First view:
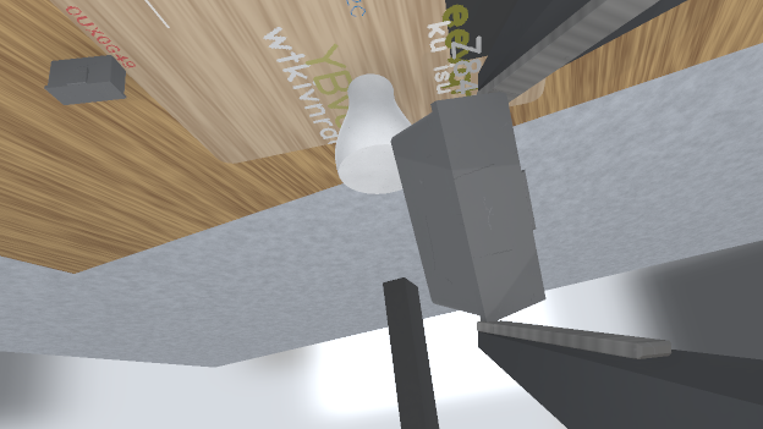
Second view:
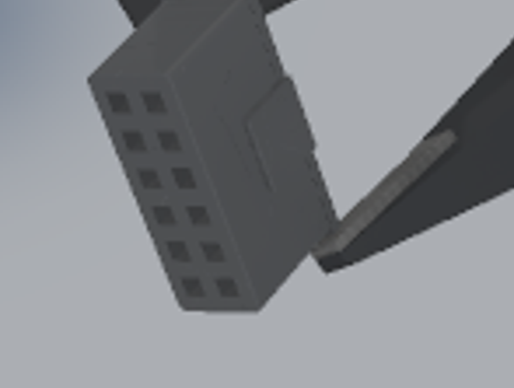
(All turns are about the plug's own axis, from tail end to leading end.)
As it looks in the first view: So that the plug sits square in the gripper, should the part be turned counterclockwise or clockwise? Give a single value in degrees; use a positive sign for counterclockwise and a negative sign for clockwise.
-18.3

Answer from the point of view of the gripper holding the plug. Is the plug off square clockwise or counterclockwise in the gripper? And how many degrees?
counterclockwise, 18.3°

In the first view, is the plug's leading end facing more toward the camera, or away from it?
away

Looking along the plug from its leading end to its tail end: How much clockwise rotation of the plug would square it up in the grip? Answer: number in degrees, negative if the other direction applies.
-18.3

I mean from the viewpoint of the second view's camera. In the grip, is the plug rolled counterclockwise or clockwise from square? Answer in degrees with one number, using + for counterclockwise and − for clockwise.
-18.3
